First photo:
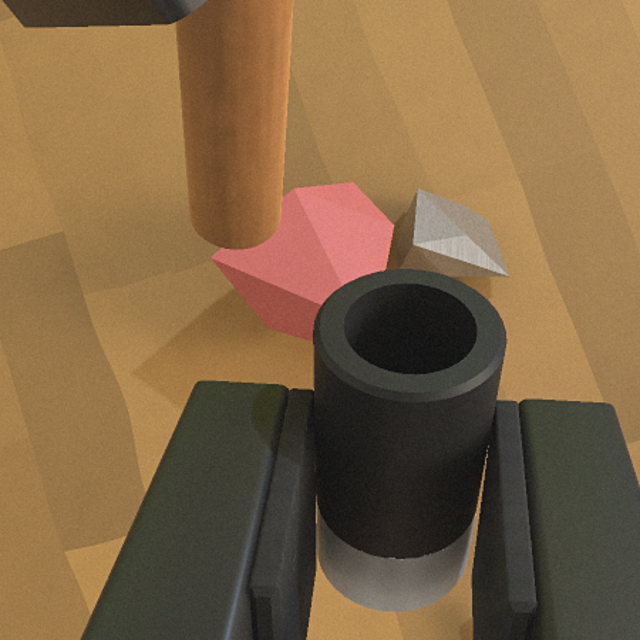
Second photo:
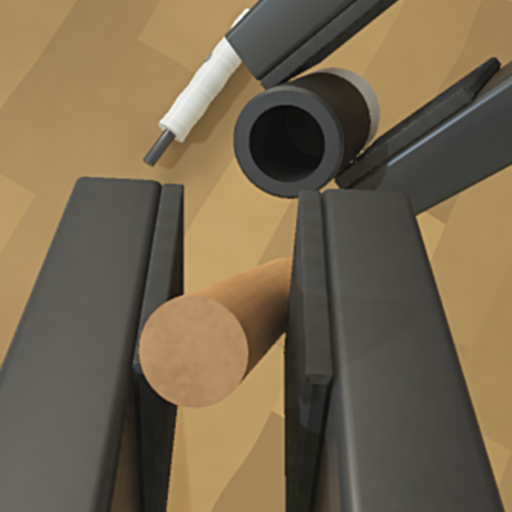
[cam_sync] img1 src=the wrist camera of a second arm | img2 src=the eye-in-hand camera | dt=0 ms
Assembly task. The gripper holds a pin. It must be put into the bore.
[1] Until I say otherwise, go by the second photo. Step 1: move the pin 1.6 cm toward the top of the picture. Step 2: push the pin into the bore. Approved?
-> No. Swing the pin's tail end 7.9° left and 14.3° toward the bottom of the picture, pivoting on its leading end. Then make that move, and push it straight in.
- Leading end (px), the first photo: x=235, y=212
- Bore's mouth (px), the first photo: x=410, y=326
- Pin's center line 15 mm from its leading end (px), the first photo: x=234, y=42
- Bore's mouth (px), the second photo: x=286, y=143
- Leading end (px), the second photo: x=286, y=285
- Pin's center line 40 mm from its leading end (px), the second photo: x=220, y=332
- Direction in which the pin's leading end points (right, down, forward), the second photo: [0.21, 0.03, 0.98]
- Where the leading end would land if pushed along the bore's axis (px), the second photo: x=289, y=283
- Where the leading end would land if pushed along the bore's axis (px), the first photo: x=236, y=224
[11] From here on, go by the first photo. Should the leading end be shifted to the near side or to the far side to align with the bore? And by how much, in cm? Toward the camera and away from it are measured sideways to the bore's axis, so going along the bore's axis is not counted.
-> Near side, 1.1 cm
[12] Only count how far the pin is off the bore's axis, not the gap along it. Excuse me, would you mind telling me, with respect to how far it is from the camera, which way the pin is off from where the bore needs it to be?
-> Too far from the camera
